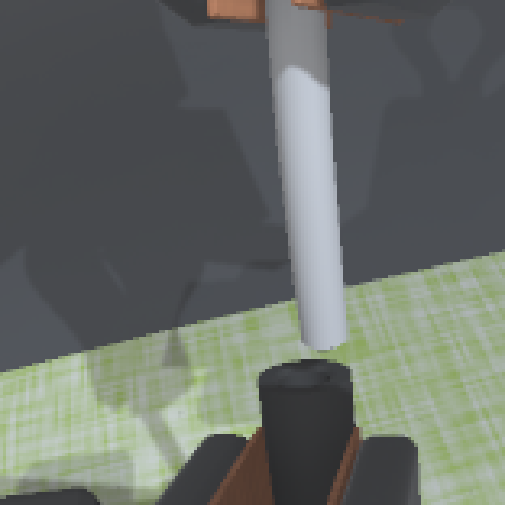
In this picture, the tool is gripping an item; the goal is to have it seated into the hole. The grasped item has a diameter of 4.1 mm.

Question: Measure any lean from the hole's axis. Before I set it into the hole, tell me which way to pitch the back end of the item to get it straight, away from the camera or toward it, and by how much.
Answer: Away from the camera by 18.2°
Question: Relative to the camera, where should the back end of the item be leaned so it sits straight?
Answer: Away from the camera
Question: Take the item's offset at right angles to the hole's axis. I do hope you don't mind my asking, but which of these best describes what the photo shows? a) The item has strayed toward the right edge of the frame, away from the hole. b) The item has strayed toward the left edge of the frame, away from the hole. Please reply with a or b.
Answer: a
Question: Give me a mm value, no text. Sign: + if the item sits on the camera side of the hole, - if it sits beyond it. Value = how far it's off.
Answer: 2
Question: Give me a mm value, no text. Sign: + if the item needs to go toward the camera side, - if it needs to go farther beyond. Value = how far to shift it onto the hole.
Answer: -2
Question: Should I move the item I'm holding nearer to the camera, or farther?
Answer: I should move it farther.
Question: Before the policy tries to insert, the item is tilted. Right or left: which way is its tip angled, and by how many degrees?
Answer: Right, 2.2 degrees
